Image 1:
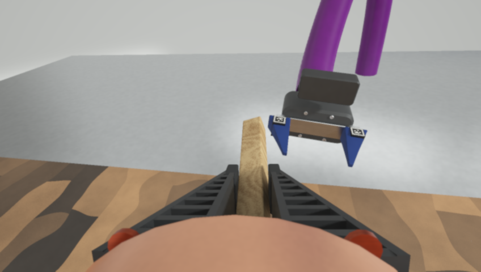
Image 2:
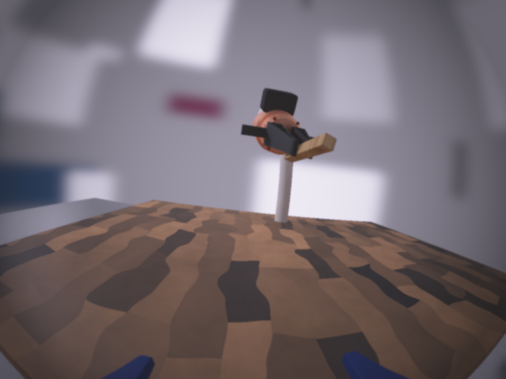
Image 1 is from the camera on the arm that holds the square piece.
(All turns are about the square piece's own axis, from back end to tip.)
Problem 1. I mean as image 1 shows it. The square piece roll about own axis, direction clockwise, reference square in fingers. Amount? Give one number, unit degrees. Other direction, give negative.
-16
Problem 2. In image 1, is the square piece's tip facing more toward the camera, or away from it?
Away
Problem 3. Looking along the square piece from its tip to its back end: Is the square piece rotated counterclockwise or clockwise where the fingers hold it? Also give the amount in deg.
16° clockwise
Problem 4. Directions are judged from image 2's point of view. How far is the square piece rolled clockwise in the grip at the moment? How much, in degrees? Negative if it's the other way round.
16
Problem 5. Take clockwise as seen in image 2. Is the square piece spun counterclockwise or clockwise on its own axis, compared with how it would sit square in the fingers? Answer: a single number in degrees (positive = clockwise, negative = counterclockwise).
16
